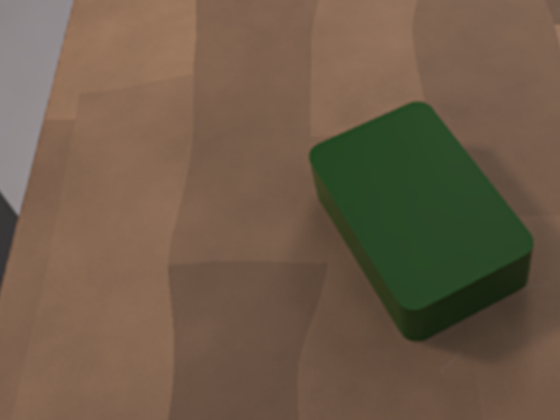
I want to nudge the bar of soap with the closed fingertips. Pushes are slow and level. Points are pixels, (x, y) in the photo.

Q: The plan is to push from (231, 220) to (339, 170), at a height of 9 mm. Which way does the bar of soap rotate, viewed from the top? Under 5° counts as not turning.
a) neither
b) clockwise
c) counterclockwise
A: b
